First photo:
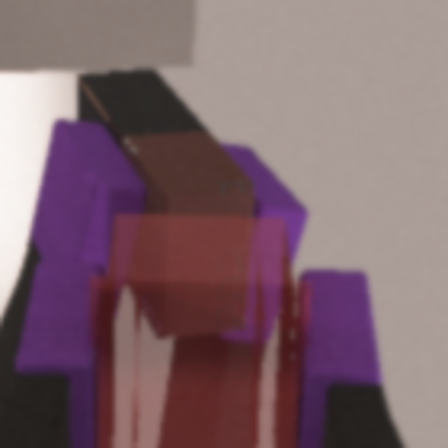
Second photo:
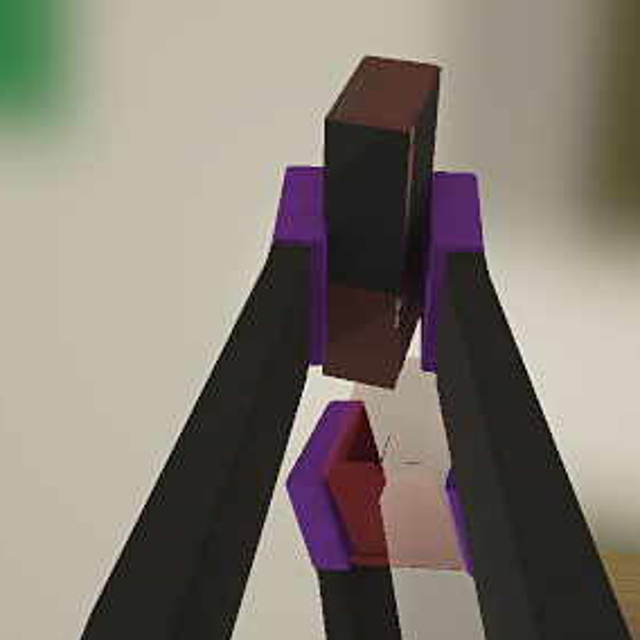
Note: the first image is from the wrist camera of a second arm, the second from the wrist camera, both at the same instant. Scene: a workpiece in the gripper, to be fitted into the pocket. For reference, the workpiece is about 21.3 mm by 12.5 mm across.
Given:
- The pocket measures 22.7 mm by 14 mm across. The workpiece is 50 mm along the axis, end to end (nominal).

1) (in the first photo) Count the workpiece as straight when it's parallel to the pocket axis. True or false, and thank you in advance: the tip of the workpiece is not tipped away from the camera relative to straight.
False

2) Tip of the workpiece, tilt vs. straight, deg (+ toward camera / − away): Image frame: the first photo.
-4°

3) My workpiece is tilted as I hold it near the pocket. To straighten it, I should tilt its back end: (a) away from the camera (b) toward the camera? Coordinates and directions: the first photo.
a

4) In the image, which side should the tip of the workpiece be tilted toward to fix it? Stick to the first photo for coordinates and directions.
Left

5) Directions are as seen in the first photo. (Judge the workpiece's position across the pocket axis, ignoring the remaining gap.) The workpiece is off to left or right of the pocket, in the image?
Right

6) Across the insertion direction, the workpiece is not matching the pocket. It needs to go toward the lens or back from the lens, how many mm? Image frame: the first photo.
Back from the lens, 3 mm.

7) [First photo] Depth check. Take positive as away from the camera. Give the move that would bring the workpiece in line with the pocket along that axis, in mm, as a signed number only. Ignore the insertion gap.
+3
